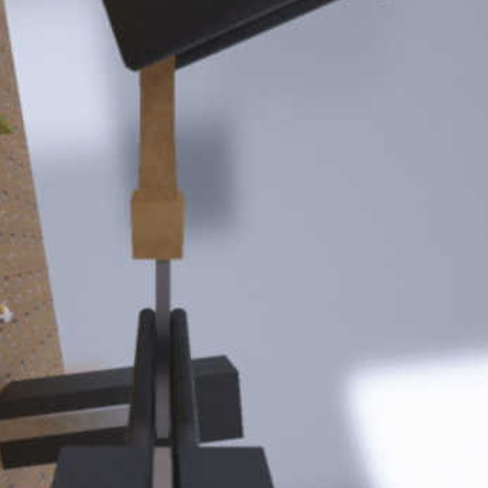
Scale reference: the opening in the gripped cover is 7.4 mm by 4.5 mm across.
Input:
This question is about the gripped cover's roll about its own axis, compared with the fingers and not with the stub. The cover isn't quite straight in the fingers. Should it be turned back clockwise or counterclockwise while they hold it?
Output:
It should be turned back clockwise, 9 degrees.

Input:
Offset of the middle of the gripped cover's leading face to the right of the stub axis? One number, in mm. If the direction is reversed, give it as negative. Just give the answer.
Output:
-1

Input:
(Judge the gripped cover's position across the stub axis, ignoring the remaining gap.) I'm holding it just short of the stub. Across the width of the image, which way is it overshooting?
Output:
To the left.
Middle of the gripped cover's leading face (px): [157, 250]
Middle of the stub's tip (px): [163, 258]
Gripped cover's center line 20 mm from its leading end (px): [157, 168]
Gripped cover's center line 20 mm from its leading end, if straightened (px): [157, 168]
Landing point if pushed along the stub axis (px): [157, 259]
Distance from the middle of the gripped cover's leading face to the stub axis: 2 mm
